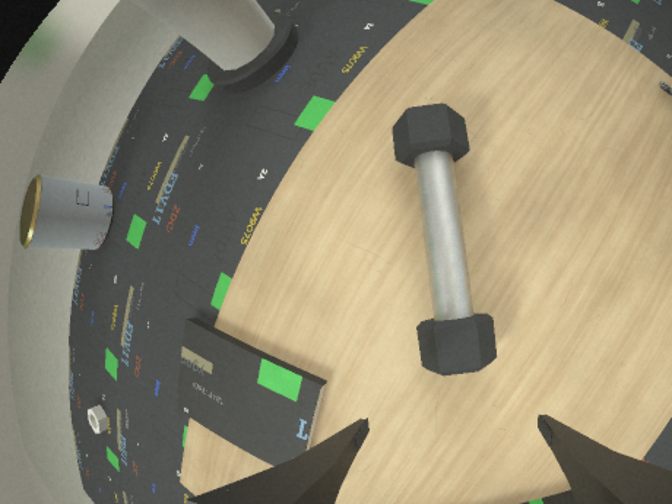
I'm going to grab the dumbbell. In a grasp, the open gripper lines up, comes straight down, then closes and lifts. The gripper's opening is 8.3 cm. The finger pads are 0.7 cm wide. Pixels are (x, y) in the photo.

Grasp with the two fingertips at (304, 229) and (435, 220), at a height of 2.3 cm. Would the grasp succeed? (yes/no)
no
